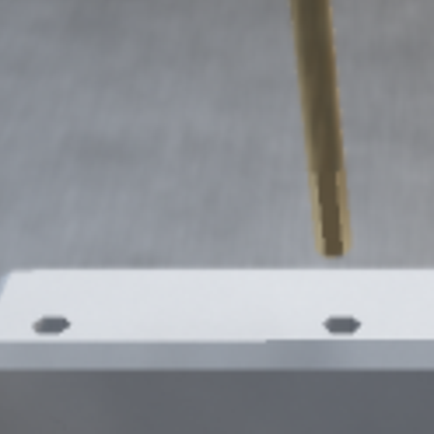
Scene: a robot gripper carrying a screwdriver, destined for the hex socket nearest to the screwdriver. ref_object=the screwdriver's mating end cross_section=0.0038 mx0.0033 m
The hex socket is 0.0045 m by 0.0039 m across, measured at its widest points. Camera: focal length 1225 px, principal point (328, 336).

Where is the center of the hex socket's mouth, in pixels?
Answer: (341, 324)

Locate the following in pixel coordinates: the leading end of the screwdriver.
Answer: (334, 250)

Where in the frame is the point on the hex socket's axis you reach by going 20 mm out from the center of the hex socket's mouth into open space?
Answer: (342, 154)

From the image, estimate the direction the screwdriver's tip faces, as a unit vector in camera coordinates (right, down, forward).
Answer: [0.08, 0.81, 0.58]

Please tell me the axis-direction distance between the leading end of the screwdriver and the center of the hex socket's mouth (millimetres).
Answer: 10.5

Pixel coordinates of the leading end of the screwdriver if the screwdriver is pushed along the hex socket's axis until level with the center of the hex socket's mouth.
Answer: (334, 337)

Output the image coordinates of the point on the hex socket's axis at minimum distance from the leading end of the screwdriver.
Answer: (342, 238)

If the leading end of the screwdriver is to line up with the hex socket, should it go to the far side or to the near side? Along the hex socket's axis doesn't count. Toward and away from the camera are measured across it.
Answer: Far side

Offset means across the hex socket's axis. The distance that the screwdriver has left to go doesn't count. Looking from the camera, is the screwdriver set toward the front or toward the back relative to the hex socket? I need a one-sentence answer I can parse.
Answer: It is set toward the front.

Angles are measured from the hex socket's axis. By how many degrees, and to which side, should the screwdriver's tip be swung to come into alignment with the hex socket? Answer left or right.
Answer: 4.8 degrees, left

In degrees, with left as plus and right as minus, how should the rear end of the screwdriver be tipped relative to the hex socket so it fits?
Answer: -4.8°

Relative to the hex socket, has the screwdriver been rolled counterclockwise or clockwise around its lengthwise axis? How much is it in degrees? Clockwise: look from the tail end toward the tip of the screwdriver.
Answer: Unclear from this view: somewhere between 15.0° clockwise and 29.0° counterclockwise. I'd look again from closer, or from another side.

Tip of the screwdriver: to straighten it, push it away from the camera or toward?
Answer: Toward

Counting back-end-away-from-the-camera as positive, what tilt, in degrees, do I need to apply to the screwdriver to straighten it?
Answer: 4.9 degrees
